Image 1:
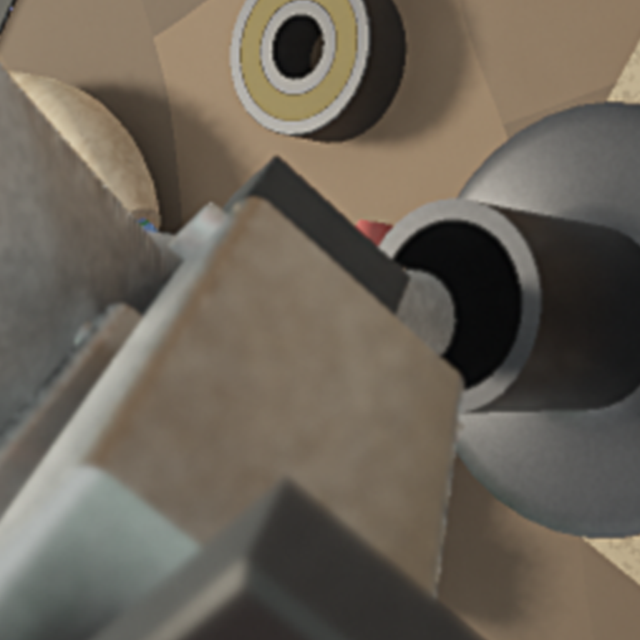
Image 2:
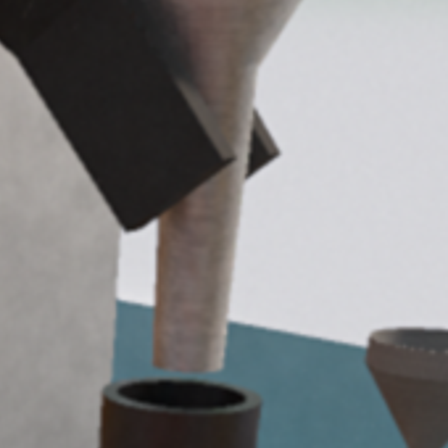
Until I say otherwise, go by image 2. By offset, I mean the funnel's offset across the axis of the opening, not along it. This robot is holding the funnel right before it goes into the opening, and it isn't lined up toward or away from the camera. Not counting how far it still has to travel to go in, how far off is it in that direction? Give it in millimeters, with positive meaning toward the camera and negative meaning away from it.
-2.7 mm
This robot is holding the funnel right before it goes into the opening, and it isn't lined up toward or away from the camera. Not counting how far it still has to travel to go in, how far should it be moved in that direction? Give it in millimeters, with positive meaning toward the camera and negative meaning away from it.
+2.7 mm
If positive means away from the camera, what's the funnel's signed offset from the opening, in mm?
+2.7 mm
